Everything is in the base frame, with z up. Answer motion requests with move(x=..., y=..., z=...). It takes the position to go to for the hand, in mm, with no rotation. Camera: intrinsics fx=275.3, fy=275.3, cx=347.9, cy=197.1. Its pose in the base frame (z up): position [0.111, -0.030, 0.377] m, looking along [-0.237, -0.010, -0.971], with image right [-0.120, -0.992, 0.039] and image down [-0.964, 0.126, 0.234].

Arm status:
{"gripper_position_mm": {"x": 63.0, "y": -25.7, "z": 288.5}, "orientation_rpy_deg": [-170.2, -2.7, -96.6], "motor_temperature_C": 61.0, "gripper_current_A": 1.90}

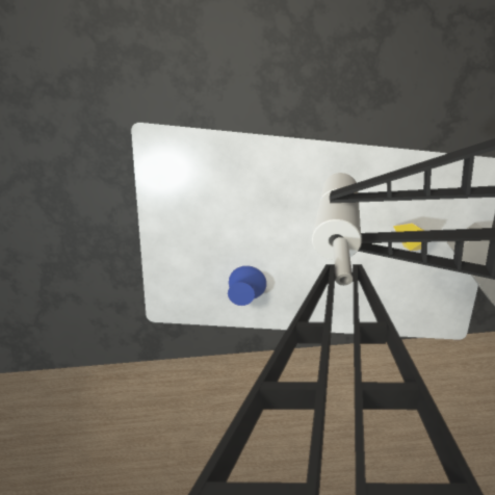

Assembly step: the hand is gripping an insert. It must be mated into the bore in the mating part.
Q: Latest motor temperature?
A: 61.0 C

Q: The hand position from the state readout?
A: {"x": 63.0, "y": -25.7, "z": 288.5}
